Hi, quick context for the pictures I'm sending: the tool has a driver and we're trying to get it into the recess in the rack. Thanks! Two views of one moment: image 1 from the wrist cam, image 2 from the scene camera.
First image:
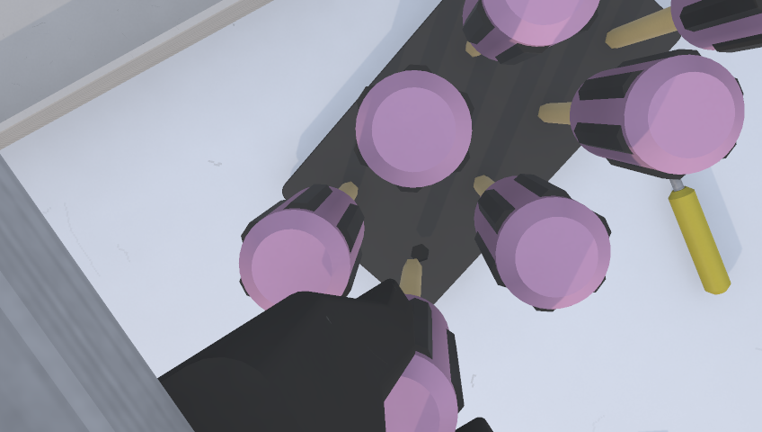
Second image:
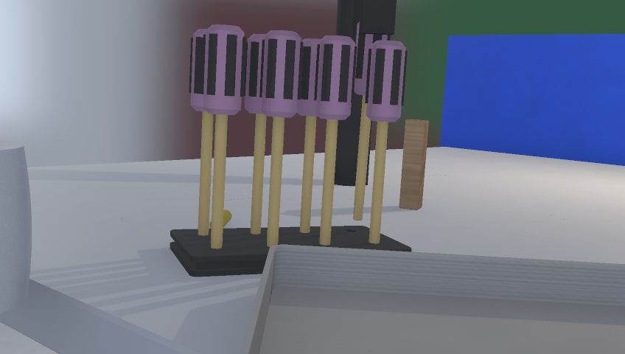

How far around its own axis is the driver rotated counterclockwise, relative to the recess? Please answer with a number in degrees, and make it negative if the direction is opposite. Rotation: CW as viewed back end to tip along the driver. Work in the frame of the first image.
-16
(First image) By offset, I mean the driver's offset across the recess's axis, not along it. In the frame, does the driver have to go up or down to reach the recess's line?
It has to go up in the frame.
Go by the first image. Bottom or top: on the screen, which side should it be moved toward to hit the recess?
top
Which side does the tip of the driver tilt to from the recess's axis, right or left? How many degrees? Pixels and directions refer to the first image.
2° right
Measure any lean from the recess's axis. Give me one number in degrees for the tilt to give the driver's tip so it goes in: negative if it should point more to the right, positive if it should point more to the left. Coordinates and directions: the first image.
+2°
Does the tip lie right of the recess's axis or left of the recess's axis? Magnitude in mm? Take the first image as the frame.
2.6 mm left
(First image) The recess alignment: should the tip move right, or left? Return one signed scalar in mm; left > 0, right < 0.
-2.6
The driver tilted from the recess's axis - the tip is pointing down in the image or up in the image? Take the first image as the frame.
down
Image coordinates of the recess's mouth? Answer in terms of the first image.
[420, 253]
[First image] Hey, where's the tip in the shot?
[412, 266]
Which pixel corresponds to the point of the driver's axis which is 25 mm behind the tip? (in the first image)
[410, 282]
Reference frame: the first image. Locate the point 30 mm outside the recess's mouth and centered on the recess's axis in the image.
[421, 273]
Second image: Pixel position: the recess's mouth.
[351, 230]
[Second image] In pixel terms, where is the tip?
[357, 219]
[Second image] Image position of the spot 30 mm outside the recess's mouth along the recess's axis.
[354, 185]
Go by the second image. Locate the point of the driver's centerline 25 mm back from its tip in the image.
[360, 182]
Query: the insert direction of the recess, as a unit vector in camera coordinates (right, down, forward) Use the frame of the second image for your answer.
[-0.06, 0.99, 0.12]
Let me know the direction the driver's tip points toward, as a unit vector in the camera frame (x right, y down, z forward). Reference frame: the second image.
[-0.07, 0.98, 0.17]
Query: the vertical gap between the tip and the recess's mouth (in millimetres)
7.3
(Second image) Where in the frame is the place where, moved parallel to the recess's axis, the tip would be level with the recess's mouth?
[356, 230]
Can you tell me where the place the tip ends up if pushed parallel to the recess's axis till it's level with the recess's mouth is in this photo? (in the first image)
[412, 262]
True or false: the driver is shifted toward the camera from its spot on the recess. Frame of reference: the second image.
False
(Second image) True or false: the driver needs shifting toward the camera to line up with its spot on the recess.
True
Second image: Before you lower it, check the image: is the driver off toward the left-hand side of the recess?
No
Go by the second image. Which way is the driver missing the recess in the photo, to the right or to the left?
It's missing it to the right.
